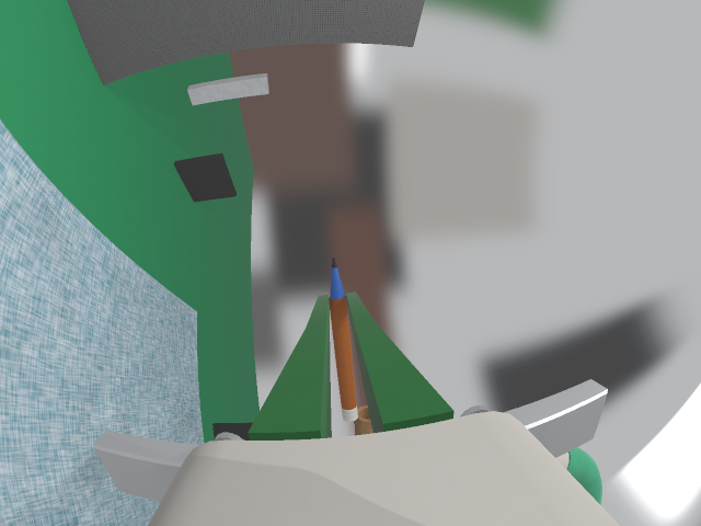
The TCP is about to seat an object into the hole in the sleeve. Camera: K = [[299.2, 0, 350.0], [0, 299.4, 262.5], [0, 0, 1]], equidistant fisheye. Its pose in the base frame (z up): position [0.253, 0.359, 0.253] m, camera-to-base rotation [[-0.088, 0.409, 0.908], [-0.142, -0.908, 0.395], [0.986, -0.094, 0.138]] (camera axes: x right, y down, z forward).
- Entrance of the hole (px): [368, 412]
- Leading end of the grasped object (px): [350, 418]
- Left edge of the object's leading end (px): [344, 418]
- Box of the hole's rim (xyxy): [359, 407, 378, 418]
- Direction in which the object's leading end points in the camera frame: [0.09, 0.99, 0.11]
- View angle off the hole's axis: 50.9°
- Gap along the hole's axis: 1.8 mm
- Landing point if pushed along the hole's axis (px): [350, 420]
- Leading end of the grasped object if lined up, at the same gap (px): [368, 410]
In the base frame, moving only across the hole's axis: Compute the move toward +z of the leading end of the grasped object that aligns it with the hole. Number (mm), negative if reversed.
12.7
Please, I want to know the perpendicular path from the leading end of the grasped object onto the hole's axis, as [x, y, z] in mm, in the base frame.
[5.6, 2.7, 12.7]
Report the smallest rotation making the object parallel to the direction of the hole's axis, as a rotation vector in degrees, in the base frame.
[4, 2, 5]
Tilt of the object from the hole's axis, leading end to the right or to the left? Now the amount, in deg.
5.5° right
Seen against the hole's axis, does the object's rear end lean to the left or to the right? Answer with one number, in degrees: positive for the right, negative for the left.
-5.5
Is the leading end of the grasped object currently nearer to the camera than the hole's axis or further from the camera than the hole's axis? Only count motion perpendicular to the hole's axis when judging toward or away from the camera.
Nearer
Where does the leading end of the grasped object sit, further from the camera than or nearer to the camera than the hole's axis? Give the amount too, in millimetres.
8.5 mm nearer
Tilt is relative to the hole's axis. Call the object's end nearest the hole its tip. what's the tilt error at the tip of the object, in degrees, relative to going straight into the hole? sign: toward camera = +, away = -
+3.8°
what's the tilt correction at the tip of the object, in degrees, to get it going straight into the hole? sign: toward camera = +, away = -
-3.8°
